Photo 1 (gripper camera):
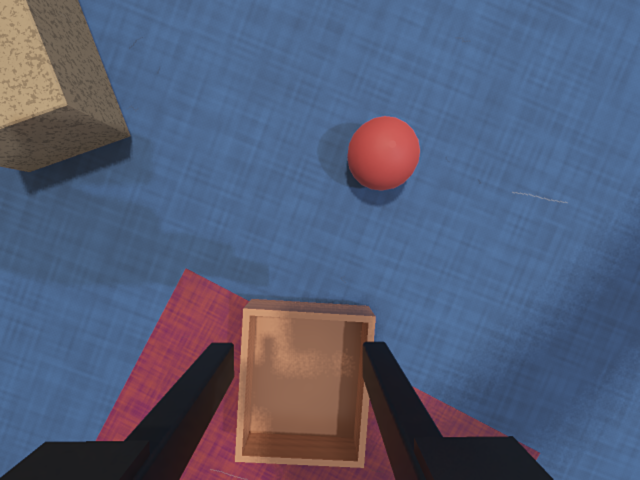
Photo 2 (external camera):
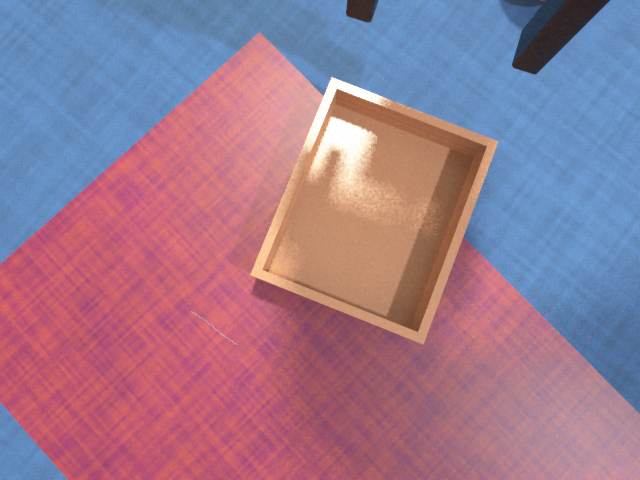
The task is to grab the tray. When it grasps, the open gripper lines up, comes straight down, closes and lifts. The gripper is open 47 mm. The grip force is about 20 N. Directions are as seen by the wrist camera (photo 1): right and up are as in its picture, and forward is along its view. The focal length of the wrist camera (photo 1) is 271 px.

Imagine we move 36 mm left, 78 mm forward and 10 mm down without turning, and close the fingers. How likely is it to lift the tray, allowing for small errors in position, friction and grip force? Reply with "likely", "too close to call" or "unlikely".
too close to call

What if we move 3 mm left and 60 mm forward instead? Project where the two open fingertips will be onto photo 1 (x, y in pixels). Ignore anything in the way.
(262, 314) and (341, 314)

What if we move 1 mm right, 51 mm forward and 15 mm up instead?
(265, 293) and (350, 293)
